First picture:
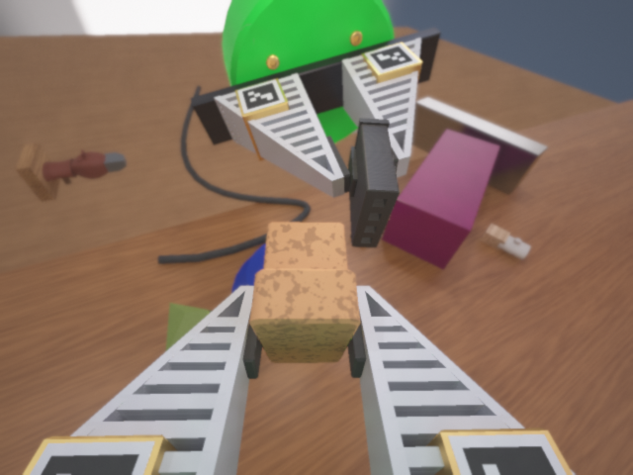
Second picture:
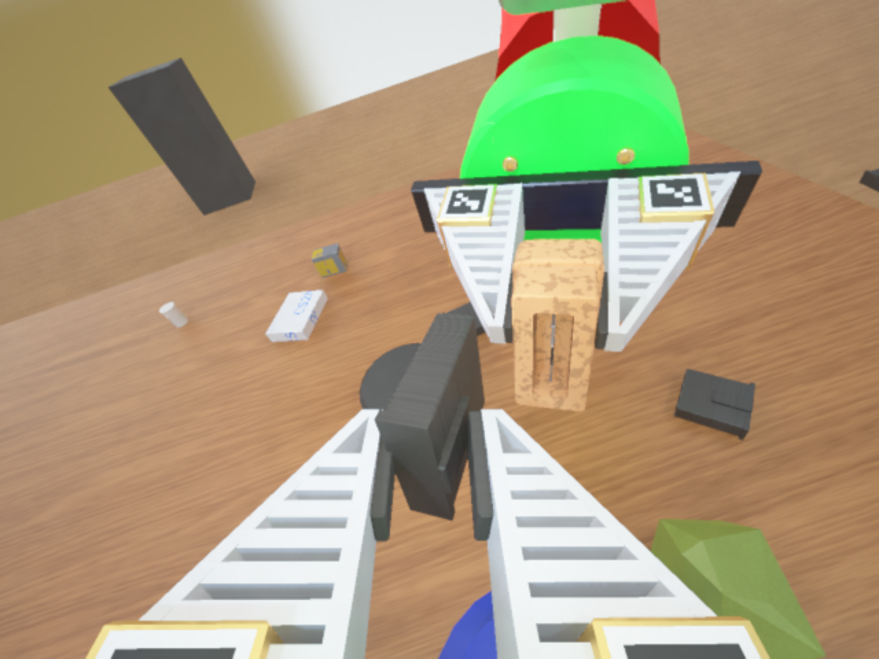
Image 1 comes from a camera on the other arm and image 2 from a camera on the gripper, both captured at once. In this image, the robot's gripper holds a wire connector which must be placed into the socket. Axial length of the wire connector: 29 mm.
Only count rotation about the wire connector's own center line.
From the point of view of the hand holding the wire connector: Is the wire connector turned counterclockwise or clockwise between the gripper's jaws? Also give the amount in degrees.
counterclockwise, 10 degrees
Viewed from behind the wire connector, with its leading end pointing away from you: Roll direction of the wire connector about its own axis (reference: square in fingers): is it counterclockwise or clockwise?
counterclockwise
